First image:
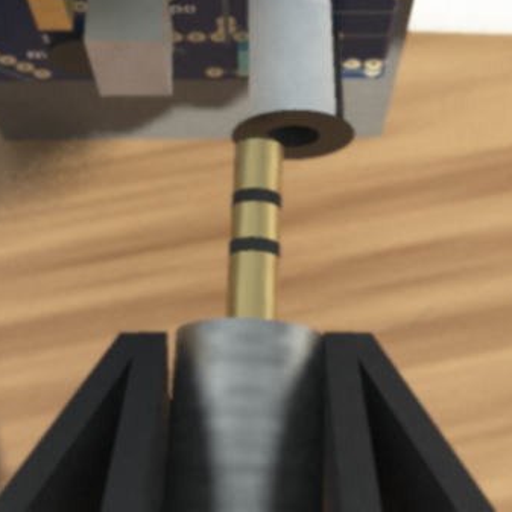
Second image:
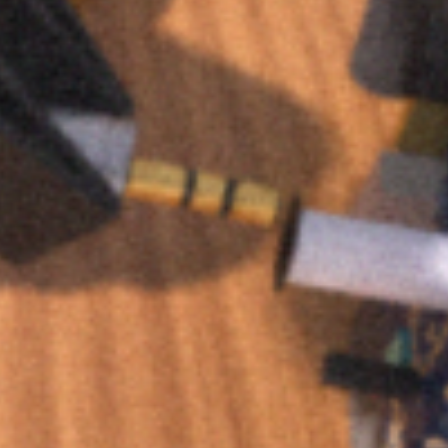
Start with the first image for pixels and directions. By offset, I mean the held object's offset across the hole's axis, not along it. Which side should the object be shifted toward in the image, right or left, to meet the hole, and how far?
Right, 2.5 mm
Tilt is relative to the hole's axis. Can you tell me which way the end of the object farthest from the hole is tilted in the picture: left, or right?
Left
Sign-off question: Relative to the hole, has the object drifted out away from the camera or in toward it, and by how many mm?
In toward the camera, 1.8 mm
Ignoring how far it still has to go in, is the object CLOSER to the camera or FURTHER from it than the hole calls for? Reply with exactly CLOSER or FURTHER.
CLOSER
